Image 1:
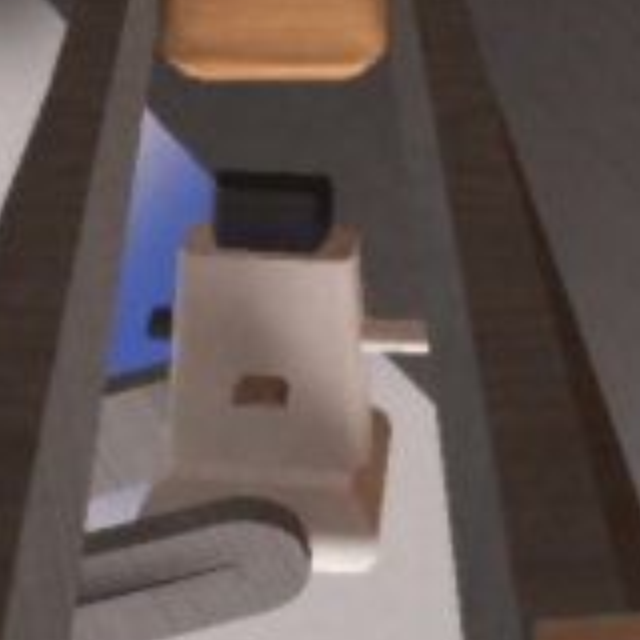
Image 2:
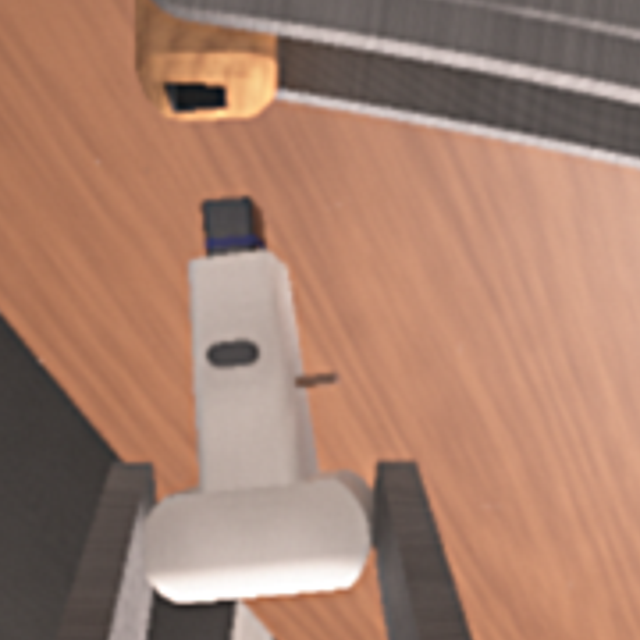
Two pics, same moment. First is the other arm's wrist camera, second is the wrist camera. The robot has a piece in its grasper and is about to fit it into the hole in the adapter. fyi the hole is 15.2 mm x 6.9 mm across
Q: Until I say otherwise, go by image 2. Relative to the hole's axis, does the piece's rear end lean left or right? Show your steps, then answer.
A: Leading end at (233, 205)
30 mm back along its center line: (258, 441)
If it were straight, that would be at (235, 442)
The difference has a component of 23.5 px right
At about 7.98 px/mm, that's 23.5 / 7.98 = 2.9 mm
Its rear end leans asin(2.9 / 30) = 6° that way, so its leading end points left
=> right
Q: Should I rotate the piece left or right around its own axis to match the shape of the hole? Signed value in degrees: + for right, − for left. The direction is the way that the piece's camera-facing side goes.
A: 8
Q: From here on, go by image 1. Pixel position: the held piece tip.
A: (268, 181)
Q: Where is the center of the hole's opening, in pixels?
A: (266, 51)
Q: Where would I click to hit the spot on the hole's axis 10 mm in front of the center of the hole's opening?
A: (266, 130)
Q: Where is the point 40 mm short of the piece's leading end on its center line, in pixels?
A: (270, 471)
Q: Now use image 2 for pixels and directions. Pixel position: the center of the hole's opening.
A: (197, 97)
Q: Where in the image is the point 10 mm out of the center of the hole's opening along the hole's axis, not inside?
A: (197, 173)
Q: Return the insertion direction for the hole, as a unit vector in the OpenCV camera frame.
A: [-0.01, -1.00, 0.00]
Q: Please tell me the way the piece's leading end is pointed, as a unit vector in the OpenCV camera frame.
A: [-0.11, -0.99, -0.01]
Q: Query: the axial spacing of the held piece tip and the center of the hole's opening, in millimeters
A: 14.3 mm
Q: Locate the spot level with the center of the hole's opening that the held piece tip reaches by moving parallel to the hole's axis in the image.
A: (233, 97)
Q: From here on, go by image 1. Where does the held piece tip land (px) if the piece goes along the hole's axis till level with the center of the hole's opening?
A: (268, 67)
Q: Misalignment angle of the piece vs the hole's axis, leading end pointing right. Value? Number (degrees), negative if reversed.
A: 0
